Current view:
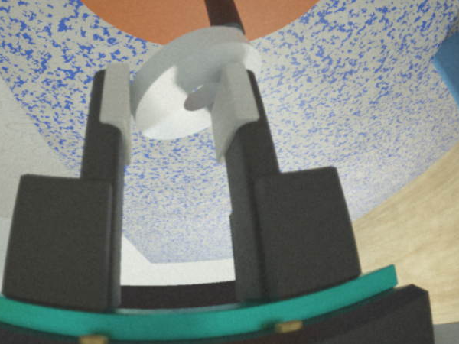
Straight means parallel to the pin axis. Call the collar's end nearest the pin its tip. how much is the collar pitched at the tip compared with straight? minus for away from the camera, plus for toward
+6.7°
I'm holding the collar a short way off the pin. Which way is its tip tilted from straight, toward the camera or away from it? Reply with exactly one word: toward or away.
toward
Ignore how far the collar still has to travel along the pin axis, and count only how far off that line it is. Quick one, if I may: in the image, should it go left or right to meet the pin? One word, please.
right
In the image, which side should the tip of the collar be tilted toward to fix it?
Right
